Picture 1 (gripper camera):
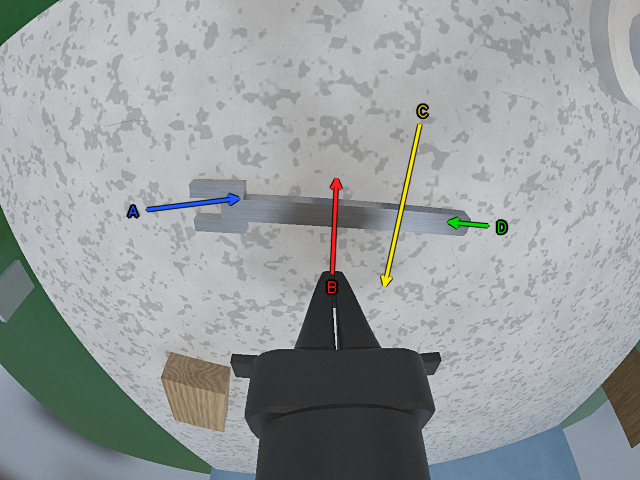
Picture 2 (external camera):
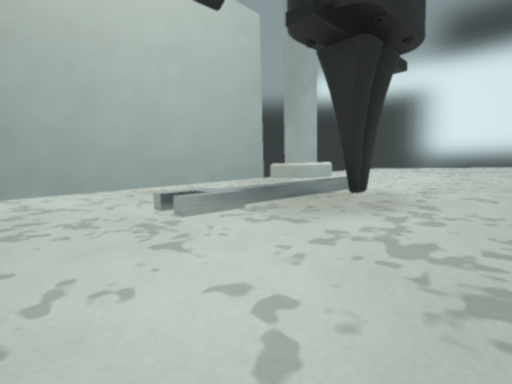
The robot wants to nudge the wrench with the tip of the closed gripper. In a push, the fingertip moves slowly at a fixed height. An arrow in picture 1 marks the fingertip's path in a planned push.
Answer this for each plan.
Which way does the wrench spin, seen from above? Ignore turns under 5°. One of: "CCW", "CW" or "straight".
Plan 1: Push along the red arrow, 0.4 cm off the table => CCW
